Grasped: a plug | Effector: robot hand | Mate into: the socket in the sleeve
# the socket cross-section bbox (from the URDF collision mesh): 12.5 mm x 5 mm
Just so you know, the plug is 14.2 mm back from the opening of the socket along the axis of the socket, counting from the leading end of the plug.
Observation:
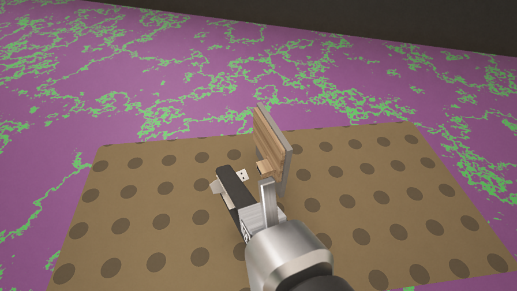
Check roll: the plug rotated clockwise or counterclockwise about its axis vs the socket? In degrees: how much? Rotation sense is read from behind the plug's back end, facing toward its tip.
Can't tell exactly from this view: somewhere between 41.0° clockwise and 0.0°. I'd look again from closer, or from another side.
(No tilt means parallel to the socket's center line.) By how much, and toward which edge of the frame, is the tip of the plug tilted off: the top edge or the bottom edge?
4.9° toward the top edge
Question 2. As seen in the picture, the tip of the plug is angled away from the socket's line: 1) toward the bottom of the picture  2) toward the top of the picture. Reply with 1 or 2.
2
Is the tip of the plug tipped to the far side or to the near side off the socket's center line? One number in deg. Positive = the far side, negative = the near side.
2.6
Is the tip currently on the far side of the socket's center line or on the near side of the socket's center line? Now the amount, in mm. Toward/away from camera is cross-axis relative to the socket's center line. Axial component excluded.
Hard to tell from this view: somewhere between 16 mm to the near side and 3 mm to the far side. I'd look again from closer, or from another side.
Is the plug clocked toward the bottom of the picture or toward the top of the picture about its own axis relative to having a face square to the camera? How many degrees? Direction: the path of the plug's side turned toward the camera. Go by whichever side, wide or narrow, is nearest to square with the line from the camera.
Can't tell exactly from this view: probably between 30.0° up and 12.0° down. I'd look again from closer, or from another side.
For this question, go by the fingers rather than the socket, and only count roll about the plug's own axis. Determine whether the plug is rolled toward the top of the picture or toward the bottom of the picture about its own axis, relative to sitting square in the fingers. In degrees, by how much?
Hard to tell from this view: probably between 39.0° up and 2.0° down. I'd look again from closer, or from another side.
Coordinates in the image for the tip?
[246, 173]
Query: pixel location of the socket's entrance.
[258, 170]
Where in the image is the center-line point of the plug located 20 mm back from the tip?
[229, 181]
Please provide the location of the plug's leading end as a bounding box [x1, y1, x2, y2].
[244, 168, 249, 179]
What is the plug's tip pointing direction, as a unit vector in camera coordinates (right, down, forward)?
[0.88, -0.36, 0.32]
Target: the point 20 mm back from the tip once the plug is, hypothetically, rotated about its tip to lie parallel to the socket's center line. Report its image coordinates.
[229, 179]
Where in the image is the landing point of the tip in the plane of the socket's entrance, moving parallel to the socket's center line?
[259, 169]
